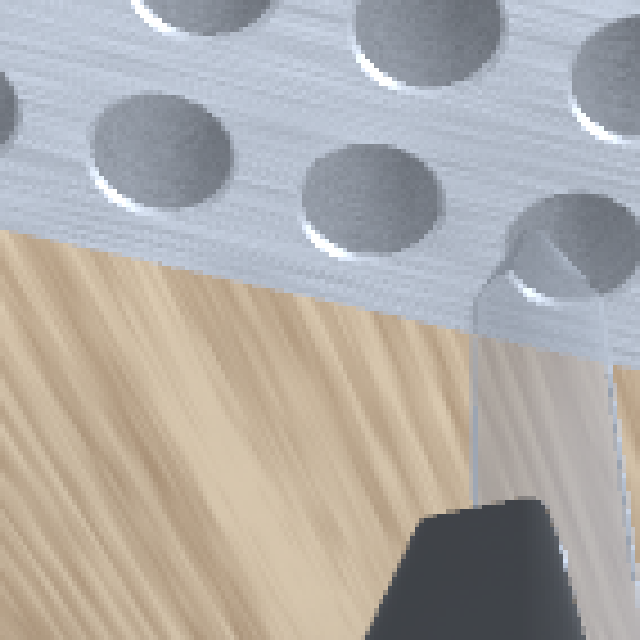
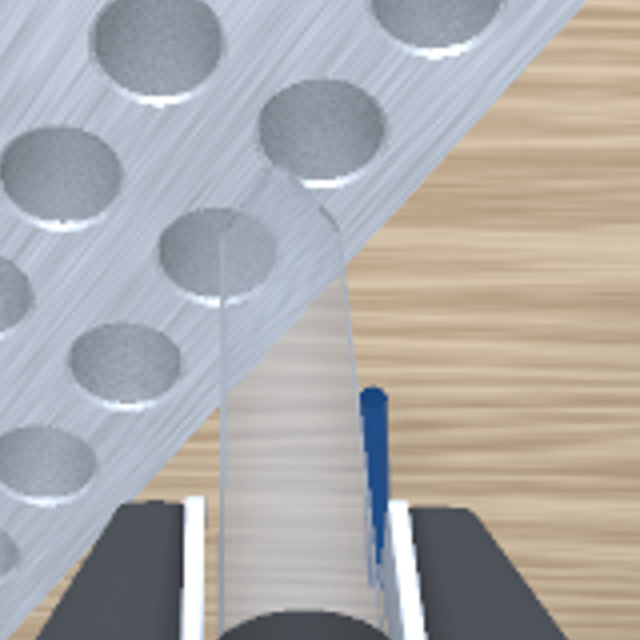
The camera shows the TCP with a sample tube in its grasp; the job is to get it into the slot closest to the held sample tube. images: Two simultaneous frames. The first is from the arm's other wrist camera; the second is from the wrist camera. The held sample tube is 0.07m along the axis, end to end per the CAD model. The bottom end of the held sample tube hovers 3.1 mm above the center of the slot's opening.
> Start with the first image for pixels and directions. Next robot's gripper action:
Move the sample tube 4.3 mm to the right and 4.3 mm away from the viewer. Then guide it straight in.
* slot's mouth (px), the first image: (575, 252)
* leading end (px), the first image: (532, 241)
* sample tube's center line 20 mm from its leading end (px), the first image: (541, 379)
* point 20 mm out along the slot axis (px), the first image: (589, 387)
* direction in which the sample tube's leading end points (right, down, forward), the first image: [0.02, -0.49, 0.87]
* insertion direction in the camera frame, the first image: [0.02, -0.49, 0.87]
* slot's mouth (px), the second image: (321, 135)
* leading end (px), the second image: (277, 175)
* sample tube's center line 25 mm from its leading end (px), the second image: (285, 332)
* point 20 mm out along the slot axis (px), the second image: (332, 251)
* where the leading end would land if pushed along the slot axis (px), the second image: (277, 158)
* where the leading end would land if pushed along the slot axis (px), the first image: (531, 222)
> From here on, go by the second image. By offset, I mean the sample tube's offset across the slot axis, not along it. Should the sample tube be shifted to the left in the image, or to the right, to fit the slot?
It should be shifted to the right.
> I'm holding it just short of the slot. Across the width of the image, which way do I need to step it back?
To the right.
